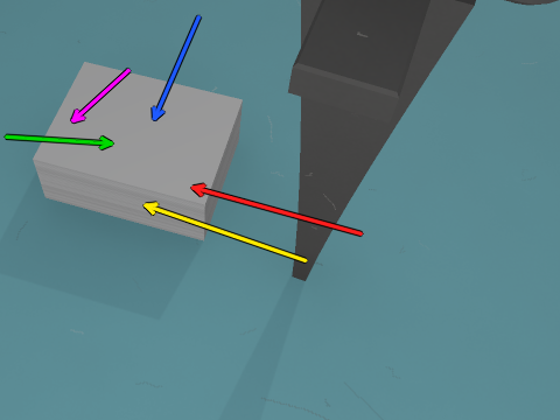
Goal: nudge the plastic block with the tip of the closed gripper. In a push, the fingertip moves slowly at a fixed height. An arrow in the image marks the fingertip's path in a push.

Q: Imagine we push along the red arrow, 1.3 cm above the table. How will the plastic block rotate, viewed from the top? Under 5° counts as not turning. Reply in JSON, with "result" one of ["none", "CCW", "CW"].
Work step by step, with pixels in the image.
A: The push goes from [360, 233] to [193, 187].
In the image, it goes mostly left.
The center of mass is at [142, 149].
The push's line passes below the center of mass.
Pushing left, below the center of mass, turns it clockwise.
Answer: {"result": "CW"}
